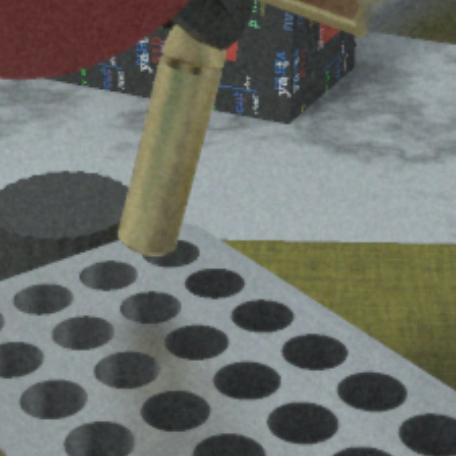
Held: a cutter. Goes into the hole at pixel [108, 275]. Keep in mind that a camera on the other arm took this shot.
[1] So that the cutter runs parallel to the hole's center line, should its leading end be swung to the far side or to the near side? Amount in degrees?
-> Far side, 4.9°
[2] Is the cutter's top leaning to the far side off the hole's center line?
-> Yes
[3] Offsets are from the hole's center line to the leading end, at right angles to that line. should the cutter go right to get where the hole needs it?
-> no
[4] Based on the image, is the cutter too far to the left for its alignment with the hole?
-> No
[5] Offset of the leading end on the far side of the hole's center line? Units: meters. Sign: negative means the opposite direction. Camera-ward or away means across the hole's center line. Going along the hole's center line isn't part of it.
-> -0.0061
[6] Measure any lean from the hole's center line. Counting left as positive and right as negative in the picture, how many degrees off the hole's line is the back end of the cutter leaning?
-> -15.2°
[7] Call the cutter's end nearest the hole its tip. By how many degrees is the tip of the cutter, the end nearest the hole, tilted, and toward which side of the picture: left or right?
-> 15.2° to the left
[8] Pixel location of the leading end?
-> (145, 245)
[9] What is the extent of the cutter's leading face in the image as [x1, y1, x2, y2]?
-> [122, 235, 168, 256]
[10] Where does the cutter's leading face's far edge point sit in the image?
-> (144, 236)
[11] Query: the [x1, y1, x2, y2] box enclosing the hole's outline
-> [79, 260, 138, 290]
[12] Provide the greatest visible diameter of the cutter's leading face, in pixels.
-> 48 px
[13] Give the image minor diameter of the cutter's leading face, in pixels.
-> 18 px
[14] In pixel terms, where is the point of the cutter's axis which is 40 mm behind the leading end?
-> (190, 66)
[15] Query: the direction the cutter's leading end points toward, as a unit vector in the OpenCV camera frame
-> [-0.22, 0.86, 0.46]
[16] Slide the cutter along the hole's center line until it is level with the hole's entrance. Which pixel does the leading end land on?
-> (146, 287)
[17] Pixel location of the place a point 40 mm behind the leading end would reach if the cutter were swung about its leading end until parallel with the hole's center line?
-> (138, 67)
